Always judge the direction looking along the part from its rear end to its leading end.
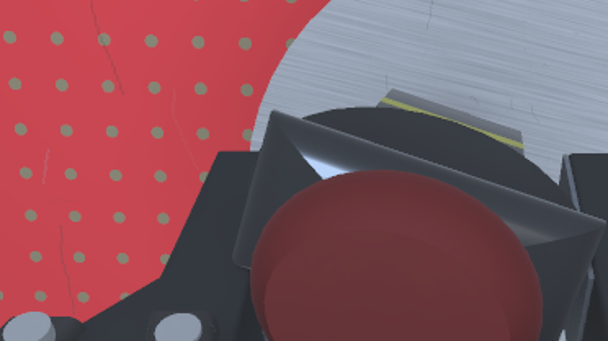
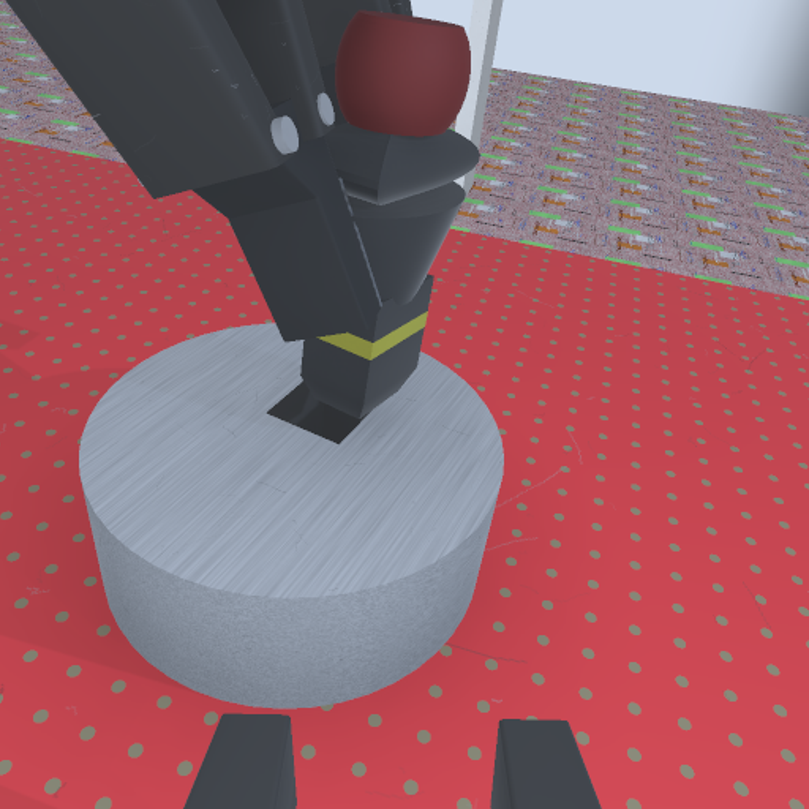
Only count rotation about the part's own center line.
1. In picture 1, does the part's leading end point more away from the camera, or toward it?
away

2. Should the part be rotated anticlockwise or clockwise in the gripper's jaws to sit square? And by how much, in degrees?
anticlockwise, 17°

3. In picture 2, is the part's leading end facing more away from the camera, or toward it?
away
